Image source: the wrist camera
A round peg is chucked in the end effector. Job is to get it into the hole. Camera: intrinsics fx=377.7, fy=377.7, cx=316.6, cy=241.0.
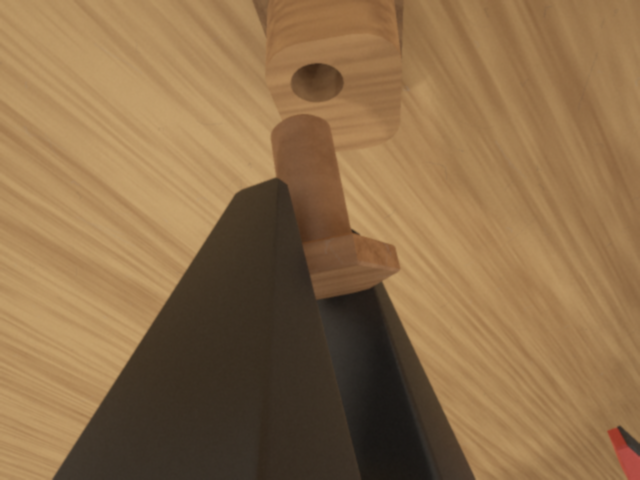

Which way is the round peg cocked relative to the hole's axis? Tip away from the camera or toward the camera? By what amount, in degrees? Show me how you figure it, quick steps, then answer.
Tip at [300, 130]
30 mm back along its center line: [320, 251]
If it were straight, that would be at [300, 252]
The difference has a component of 0.9 px away from the camera
At about 1.54 px/mm, that's 0.9 / 1.54 = 0.6 mm
Its back end leans asin(0.6 / 30) = 1° that way, so its tip points toward the camera
Final answer: 1 degree toward

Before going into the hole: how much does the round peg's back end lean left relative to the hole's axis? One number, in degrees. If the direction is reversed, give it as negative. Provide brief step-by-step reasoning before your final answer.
Tip at [300, 130]
30 mm back along its center line: [320, 251]
If it were straight, that would be at [300, 252]
The difference has a component of 20.3 px right
At about 4.84 px/mm, that's 20.3 / 4.84 = 4.2 mm
Its back end leans asin(4.2 / 30) = 8° that way, so its tip points left
Final answer: -8

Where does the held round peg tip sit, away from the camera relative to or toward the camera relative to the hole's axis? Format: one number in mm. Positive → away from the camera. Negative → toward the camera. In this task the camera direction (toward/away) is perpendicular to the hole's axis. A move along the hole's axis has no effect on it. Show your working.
Tip at [300, 130], hole at [317, 84]
Gap along the axis ≈ 20.3 mm
Pushed straight in, it lands at [299, 63]
Its miss has a component of 20.8 px toward the camera
Scale that way ≈ 2.92 px/mm
Offset = 20.8 / 2.92 = 7.1 mm
Final answer: -7.1

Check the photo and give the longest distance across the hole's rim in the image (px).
53

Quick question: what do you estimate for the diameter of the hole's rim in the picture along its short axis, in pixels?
39

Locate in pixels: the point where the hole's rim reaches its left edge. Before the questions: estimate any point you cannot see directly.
[290, 84]

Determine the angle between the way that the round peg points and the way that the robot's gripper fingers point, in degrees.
8

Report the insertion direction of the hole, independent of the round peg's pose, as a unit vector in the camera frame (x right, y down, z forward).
[-0.02, -0.94, 0.35]
